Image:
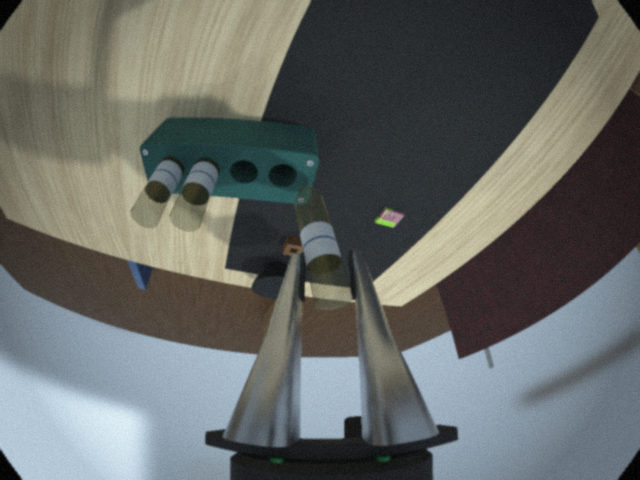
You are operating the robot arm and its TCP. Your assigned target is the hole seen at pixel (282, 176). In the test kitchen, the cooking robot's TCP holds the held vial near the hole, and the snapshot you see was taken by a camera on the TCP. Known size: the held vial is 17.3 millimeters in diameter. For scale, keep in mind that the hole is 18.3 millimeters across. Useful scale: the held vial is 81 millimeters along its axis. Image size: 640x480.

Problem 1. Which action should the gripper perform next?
Swing the held vial's tail end 7 degrees to the left, pivoting on its tip. Shift the held vial 14.2 mm to the left and 6.9 mm toward the viewer. Then push it straight in.
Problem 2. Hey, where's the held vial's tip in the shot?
(304, 186)
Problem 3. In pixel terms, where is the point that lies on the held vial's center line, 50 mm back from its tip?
(320, 247)
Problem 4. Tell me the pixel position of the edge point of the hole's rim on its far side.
(283, 187)
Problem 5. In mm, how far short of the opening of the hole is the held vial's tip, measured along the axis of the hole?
1.9 mm
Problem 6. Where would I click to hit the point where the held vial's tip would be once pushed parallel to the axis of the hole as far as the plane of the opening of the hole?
(304, 184)
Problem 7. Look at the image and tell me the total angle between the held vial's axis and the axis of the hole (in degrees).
7 degrees
